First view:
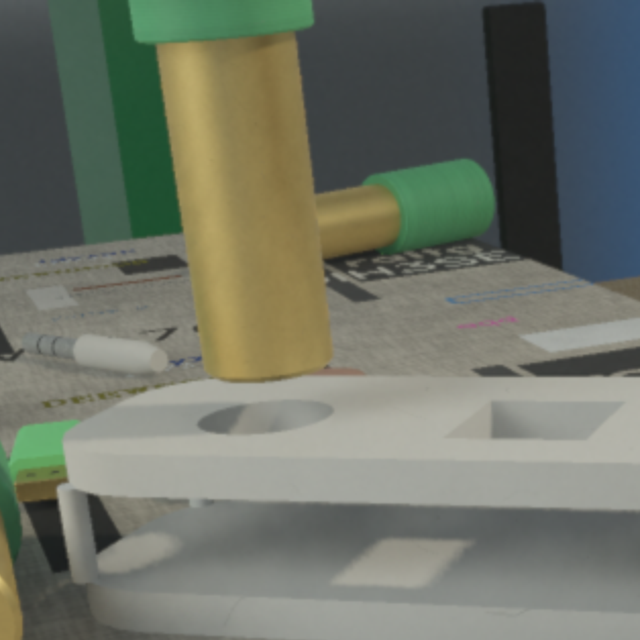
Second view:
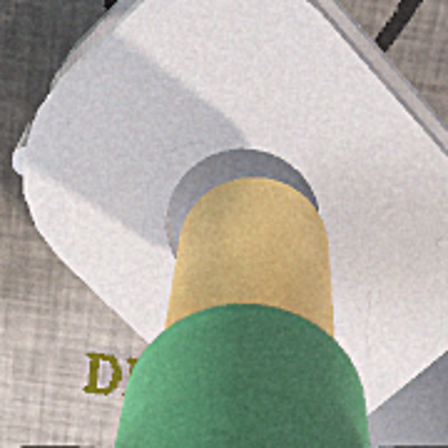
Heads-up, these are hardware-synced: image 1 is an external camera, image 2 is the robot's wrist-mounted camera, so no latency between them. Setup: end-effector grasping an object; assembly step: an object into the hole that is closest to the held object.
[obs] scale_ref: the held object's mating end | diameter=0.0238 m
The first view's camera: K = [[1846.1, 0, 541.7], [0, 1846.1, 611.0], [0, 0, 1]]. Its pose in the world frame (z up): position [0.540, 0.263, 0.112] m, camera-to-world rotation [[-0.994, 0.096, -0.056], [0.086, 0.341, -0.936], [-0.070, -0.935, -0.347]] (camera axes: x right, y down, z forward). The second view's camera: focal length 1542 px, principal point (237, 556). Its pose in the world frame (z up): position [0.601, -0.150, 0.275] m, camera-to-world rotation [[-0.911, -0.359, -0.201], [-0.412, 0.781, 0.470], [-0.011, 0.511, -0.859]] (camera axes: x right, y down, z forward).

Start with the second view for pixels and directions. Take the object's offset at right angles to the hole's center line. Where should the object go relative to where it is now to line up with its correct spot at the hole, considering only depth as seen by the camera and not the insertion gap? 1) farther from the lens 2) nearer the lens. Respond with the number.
2
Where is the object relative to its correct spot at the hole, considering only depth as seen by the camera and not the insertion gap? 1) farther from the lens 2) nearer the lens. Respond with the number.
1
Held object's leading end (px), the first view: (270, 368)
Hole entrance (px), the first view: (265, 416)
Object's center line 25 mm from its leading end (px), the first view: (251, 231)
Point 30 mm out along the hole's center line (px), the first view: (245, 254)
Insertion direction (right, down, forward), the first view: [0.07, 0.94, 0.35]
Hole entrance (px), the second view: (243, 225)
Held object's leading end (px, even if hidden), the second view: (253, 248)
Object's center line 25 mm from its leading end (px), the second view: (250, 309)
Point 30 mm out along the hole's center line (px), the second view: (241, 292)
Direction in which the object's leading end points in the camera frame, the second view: [0.03, -0.53, 0.85]
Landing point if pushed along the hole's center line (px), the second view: (254, 229)
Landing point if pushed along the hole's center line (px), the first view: (276, 415)
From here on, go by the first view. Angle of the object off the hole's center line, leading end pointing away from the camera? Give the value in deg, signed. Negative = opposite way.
1
